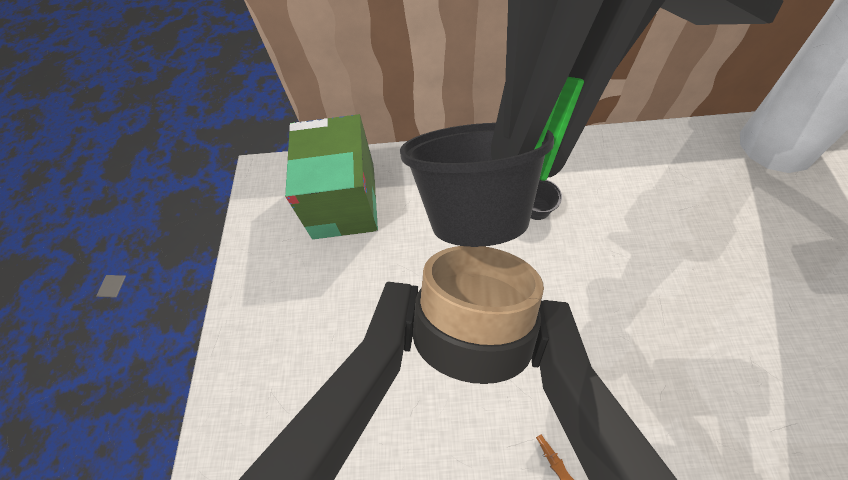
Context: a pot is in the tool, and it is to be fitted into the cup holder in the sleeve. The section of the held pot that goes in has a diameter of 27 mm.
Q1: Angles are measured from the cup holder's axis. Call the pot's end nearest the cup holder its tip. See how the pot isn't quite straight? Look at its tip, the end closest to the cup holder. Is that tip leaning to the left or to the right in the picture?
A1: Right
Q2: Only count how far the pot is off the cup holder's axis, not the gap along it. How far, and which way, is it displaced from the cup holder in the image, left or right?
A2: 3.2 mm left
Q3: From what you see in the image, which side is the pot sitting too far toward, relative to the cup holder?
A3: The left
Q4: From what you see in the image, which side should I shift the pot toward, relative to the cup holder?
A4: The right
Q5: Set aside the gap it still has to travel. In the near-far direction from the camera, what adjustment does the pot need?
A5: Move it nearer the camera.
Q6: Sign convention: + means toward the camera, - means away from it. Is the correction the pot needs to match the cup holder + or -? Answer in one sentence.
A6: The correction is +.
